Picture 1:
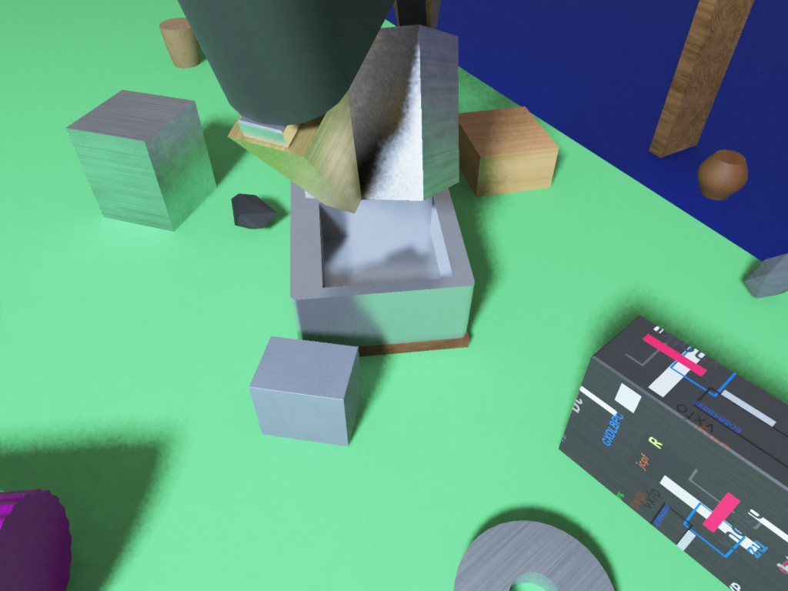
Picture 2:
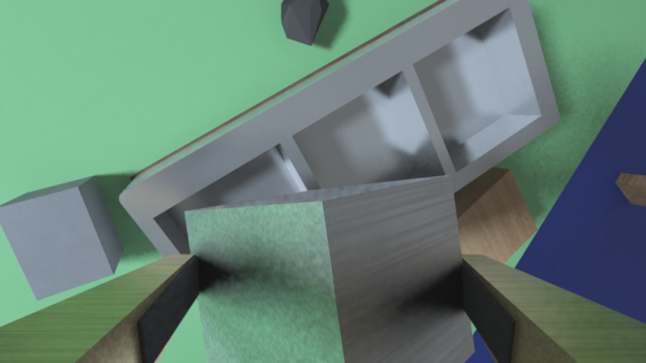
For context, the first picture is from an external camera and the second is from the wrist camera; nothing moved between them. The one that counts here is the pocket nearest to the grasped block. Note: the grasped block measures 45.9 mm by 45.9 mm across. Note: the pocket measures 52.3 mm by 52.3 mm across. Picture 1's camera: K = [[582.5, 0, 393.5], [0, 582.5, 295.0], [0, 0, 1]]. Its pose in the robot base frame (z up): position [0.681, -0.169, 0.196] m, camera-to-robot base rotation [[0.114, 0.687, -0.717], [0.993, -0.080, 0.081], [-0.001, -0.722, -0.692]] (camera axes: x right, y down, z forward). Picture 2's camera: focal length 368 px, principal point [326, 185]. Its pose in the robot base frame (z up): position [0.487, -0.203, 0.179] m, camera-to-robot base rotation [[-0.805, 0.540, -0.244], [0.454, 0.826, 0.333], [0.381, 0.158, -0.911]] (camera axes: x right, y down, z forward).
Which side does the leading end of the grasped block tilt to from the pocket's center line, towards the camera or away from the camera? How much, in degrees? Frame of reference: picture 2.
away, 5°
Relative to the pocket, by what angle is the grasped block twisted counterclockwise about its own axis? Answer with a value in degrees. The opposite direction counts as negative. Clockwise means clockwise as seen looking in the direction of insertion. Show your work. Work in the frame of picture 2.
Across its leading end, its midline runs from [254, 199] to [275, 341]
Matched to the pocket, that would run from [226, 213] to [299, 321]
So it's rolled about 27° clockwise
Answer: -27
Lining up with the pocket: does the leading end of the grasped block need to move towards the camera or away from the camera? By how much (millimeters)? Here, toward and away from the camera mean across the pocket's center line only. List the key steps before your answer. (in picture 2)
Picture 2: leading end at [265, 270], pocket at [255, 235]
Picture 1: leading end at [386, 189], pocket at [381, 238]
Let g be the gap along the axis, d the offset away from picture 2's camera, and s the offset to the right in picture 2
s ≈ -1.5 mm
In picture 2 it looks 11.5 mm out along the axis: 0.35 g + 0.94 d + 0.01 s = 11.5
In picture 1 it looks 18.8 mm out along the axis: 0.73 g - 0.06 d + 0.68 s = 18.8
Solving: g = 27.3 mm, d = 2.1 mm
Answer: towards, 2.1 mm
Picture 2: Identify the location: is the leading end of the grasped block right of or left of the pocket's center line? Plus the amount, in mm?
left, 1.5 mm
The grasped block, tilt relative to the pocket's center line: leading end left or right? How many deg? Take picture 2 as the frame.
left, 29°
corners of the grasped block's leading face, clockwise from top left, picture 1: [305, 198], [357, 180], [459, 181], [423, 200]
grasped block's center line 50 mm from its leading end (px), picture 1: [380, 51]
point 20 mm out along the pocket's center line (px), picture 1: [381, 201]
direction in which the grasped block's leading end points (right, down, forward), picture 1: [0.04, 0.95, 0.32]
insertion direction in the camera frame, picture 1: [-0.01, 0.66, 0.75]
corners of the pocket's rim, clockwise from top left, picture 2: [152, 218], [280, 142], [341, 249], [233, 322]
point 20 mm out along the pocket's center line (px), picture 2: [264, 254]
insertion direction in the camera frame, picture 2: [-0.32, -0.20, 0.93]
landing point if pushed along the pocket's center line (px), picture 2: [253, 241]
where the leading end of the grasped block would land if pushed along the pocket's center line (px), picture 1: [386, 240]
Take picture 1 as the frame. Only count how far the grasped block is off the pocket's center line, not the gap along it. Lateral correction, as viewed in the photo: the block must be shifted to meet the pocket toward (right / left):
Left
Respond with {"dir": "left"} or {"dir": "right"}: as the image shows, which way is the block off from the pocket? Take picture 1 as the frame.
{"dir": "right"}
